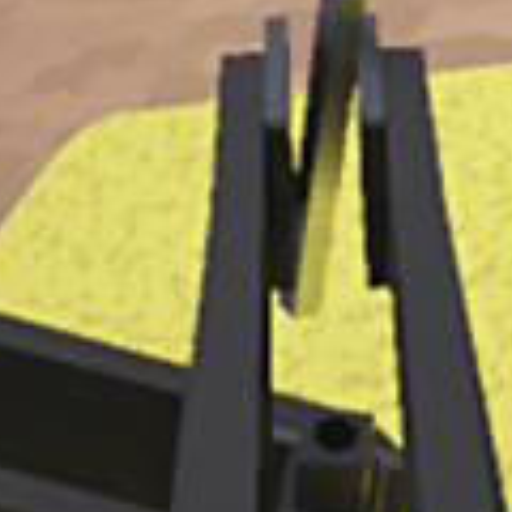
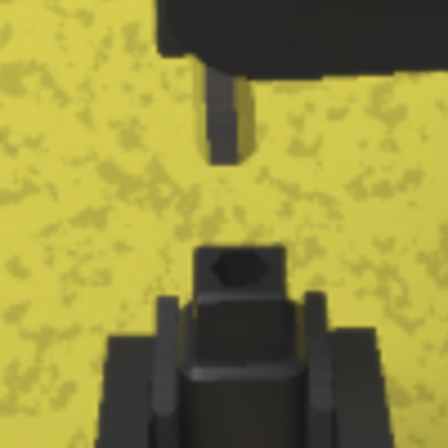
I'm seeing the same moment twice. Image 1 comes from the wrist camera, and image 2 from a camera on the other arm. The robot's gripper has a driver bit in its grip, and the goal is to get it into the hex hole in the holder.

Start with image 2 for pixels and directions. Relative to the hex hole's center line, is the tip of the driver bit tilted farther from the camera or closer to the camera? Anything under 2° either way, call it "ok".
closer
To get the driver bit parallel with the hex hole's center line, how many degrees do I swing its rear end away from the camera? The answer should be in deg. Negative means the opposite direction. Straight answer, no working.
-5
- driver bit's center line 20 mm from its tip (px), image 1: (324, 130)
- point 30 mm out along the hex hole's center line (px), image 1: (346, 181)
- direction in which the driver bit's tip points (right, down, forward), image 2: [0.04, 0.92, 0.39]
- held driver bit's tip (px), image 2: (226, 154)
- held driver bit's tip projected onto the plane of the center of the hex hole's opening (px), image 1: (295, 422)
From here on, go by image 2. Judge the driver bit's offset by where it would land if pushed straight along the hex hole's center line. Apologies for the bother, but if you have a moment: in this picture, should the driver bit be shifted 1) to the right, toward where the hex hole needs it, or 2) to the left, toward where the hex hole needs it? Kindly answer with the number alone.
1
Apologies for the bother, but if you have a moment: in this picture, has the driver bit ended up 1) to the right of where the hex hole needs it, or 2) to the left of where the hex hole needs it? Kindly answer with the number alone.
2
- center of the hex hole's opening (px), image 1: (335, 434)
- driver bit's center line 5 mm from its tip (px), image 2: (223, 97)
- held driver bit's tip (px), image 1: (299, 305)
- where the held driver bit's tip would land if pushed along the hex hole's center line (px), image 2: (230, 301)
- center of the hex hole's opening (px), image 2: (240, 268)
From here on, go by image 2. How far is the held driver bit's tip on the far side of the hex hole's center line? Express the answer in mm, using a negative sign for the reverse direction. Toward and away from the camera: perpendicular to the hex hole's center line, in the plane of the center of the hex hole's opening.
-4.0
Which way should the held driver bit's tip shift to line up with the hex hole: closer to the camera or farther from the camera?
farther
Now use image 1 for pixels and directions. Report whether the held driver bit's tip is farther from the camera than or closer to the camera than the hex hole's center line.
farther
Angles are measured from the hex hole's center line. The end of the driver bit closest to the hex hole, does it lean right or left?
It leans left.
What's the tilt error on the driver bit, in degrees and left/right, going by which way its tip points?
5° left
